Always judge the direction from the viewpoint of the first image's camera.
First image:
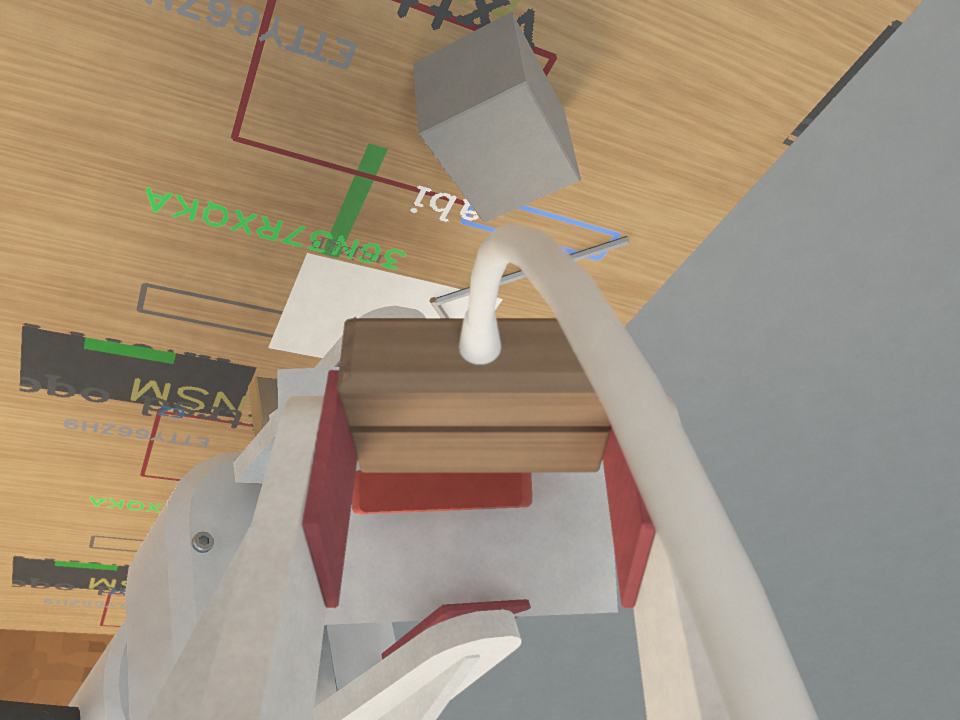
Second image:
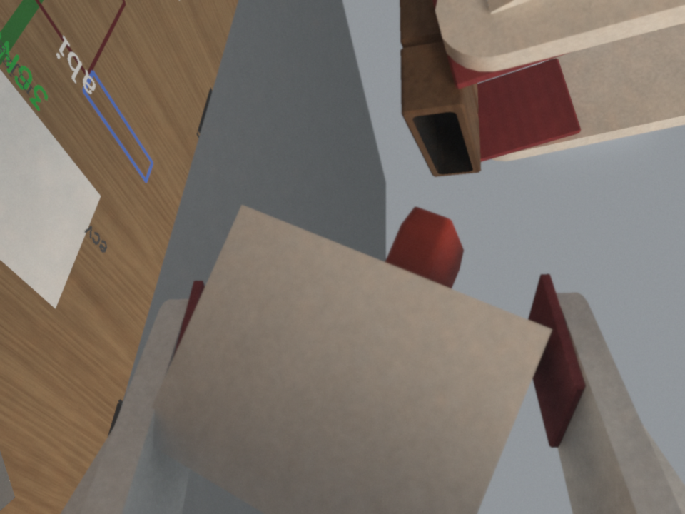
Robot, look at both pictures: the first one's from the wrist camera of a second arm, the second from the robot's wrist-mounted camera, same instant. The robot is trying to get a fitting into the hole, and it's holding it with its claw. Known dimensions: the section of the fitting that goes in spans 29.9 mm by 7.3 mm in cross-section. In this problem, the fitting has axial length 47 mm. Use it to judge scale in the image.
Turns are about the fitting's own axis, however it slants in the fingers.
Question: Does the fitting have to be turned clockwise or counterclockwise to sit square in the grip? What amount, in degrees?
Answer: counterclockwise, 14°
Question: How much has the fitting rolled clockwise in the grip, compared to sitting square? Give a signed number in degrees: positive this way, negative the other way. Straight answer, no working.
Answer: 14
